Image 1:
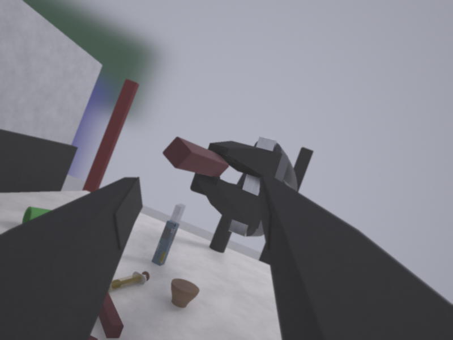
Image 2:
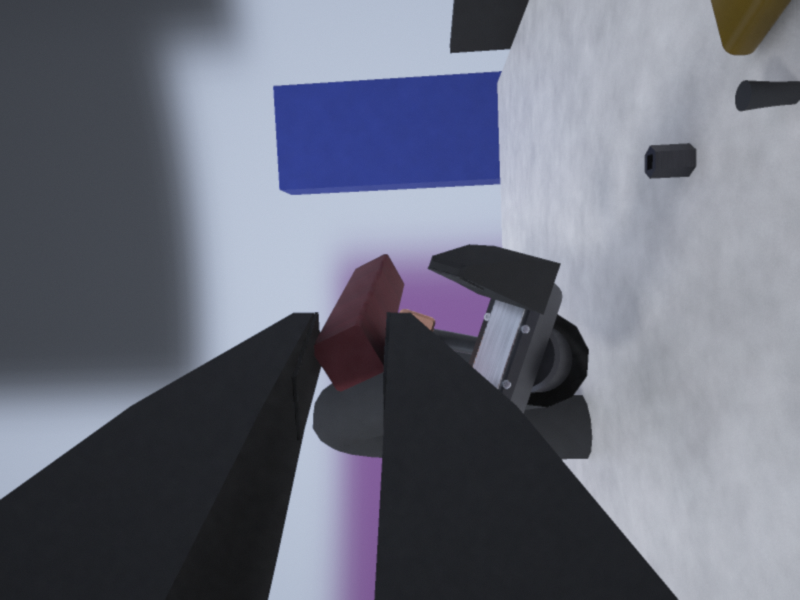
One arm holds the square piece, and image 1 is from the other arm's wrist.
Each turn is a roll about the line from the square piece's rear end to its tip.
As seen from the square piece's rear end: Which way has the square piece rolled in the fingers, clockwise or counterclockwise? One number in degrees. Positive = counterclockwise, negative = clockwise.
28.5

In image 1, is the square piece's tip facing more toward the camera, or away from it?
Toward

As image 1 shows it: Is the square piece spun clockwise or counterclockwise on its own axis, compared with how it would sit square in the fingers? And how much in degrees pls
28.5° clockwise

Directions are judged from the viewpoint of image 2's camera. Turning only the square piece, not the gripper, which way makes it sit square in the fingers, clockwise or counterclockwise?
Clockwise
